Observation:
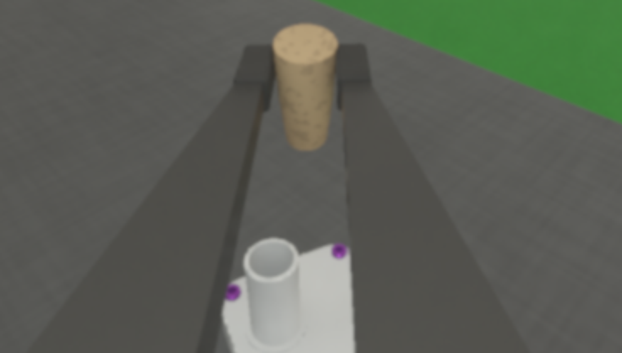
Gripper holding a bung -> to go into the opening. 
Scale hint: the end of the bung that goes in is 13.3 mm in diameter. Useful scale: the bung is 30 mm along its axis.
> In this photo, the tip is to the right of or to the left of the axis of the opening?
right
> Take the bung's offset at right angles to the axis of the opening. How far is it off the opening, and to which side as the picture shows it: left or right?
12 mm to the right
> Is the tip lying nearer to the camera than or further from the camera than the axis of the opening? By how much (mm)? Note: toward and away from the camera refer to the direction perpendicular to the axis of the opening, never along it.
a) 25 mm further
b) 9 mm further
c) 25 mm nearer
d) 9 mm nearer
d
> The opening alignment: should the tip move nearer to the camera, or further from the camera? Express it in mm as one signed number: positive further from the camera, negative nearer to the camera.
+9
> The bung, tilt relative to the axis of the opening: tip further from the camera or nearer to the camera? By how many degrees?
further, 11°
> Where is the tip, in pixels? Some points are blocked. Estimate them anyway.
[306, 135]
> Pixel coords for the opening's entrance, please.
[271, 258]
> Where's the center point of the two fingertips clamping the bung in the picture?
[305, 59]
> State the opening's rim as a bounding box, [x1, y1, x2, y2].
[248, 241, 294, 277]
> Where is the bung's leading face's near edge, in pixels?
[308, 150]
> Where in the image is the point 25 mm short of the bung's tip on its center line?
[305, 60]
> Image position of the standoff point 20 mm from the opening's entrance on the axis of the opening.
[267, 211]
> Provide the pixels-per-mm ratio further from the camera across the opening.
2.5
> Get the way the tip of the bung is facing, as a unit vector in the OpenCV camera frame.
[-0.03, 0.78, 0.63]
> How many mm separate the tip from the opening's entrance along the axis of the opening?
54 mm
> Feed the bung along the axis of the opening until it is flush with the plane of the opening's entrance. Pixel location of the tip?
[310, 280]
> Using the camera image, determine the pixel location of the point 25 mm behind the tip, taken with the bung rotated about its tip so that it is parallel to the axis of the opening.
[304, 48]
